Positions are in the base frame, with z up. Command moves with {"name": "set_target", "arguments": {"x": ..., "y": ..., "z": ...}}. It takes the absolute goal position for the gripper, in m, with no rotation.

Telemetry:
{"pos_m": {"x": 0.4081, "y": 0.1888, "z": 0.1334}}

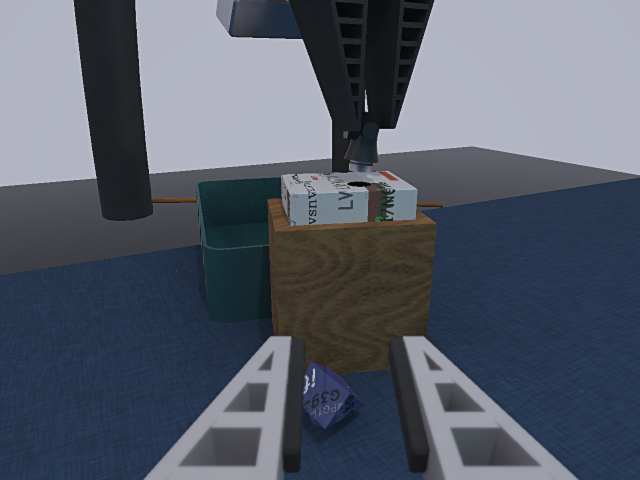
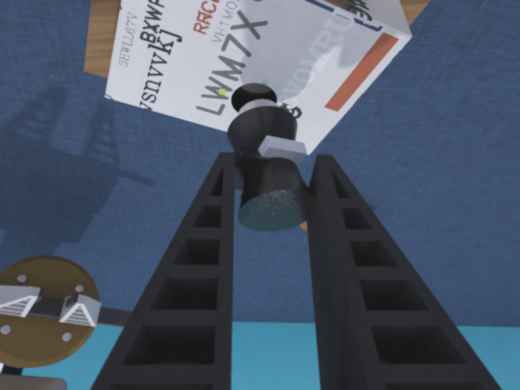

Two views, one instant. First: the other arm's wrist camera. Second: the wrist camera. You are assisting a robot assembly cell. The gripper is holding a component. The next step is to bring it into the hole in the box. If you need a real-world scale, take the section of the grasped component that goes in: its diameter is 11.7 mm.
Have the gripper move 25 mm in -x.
{"name": "set_target", "arguments": {"x": 0.3831, "y": 0.1888, "z": 0.1334}}
